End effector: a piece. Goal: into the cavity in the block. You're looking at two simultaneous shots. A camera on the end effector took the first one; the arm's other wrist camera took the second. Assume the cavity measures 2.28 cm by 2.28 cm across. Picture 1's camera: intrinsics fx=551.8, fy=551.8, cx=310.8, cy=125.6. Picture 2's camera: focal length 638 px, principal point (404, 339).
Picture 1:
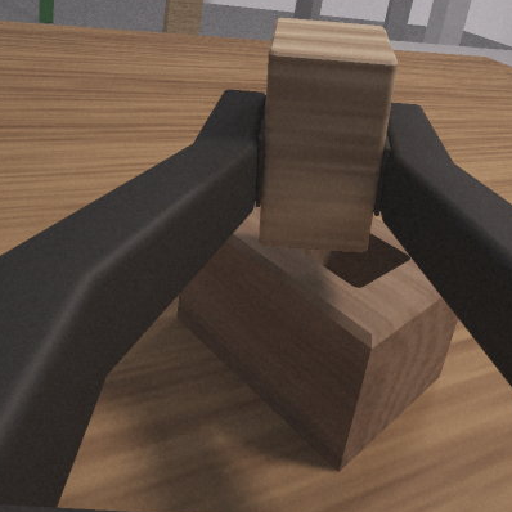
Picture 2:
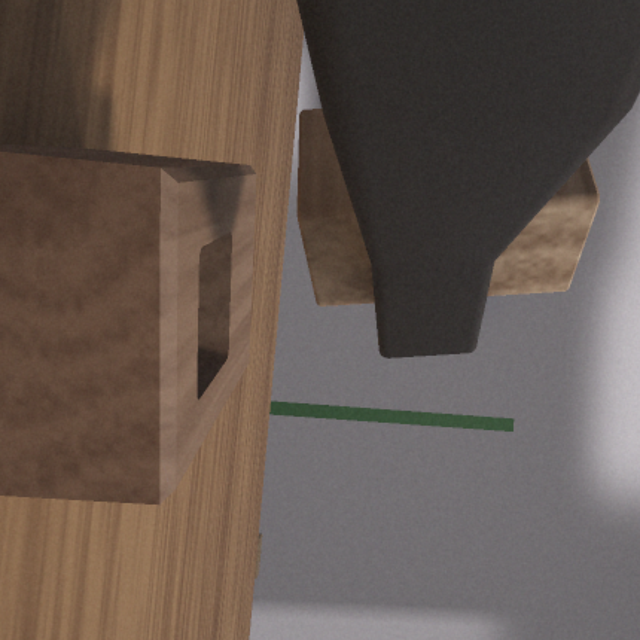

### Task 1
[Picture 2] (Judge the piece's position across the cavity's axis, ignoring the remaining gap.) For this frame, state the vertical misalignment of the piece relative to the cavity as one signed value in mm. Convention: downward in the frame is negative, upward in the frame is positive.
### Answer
+17 mm
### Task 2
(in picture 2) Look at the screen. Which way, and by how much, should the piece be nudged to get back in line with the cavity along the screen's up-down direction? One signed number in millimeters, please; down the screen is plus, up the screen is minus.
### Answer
+17 mm
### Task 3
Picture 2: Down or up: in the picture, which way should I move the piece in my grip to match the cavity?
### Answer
down
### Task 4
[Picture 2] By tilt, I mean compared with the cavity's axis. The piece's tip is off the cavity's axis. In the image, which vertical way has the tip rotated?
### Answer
Down
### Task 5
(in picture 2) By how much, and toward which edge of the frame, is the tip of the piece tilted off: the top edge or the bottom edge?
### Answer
9° toward the bottom edge
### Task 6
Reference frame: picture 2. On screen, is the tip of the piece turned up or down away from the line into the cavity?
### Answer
down
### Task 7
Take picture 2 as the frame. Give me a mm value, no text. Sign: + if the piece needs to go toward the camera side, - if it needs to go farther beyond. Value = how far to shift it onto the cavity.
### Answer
-2
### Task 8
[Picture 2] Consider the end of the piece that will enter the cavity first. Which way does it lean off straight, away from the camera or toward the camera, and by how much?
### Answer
Away from the camera, 2°
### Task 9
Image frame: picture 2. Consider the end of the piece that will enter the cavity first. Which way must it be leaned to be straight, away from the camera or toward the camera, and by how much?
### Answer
Toward the camera, 2°
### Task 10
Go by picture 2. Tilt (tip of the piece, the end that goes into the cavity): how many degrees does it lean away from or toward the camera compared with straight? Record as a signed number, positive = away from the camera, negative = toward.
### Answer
2°
